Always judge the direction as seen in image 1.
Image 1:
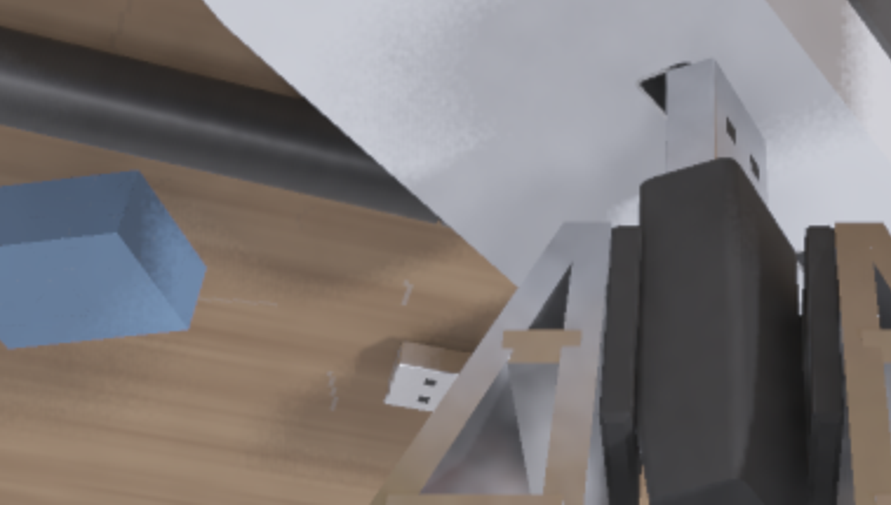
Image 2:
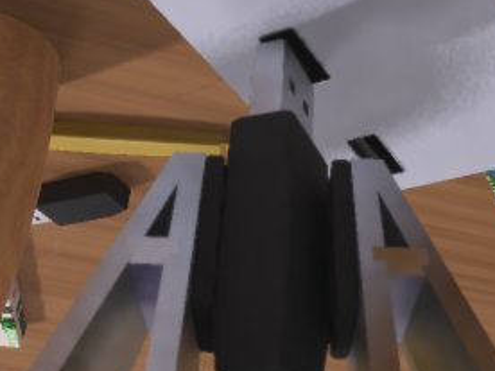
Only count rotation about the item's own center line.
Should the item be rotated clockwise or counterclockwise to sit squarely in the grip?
clockwise
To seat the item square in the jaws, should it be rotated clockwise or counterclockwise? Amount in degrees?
22 deg clockwise
